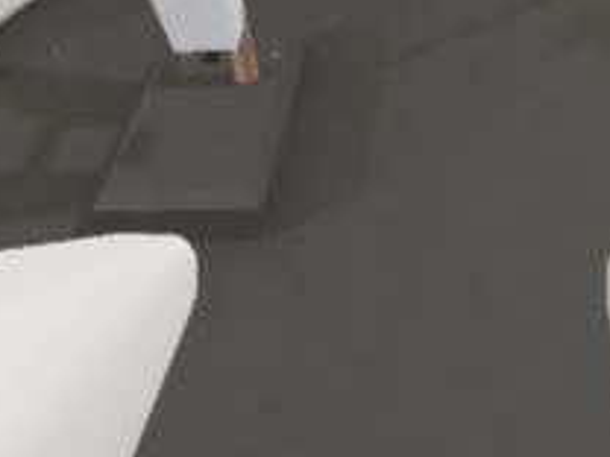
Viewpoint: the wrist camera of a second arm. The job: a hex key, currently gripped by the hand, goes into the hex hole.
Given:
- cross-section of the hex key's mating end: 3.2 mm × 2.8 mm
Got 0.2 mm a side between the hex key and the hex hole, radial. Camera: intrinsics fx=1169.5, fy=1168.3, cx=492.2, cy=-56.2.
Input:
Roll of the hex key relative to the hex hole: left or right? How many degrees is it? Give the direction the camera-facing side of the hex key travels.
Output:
Unclear from this view: probably between 29 degrees left and 27 degrees right. I'd look again from closer, or from another side.
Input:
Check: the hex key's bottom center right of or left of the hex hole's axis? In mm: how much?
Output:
4.6 mm right
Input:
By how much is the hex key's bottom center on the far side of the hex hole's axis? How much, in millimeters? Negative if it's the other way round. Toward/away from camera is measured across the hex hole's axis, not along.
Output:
-7.6
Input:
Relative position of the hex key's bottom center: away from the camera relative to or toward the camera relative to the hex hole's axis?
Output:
Toward
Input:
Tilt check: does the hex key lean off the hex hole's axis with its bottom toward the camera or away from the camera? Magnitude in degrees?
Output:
3 degrees away
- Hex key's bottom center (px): (247, 77)
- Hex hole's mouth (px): (211, 56)
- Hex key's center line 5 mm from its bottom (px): (242, 52)
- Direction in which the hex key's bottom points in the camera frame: [0.04, 0.82, 0.58]
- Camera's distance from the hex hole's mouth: 18.6 cm
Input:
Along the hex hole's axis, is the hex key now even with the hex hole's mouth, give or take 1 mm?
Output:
Yes
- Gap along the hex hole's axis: 0.2 mm
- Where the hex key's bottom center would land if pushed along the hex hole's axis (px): (248, 78)
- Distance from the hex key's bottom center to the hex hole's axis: 8.9 mm
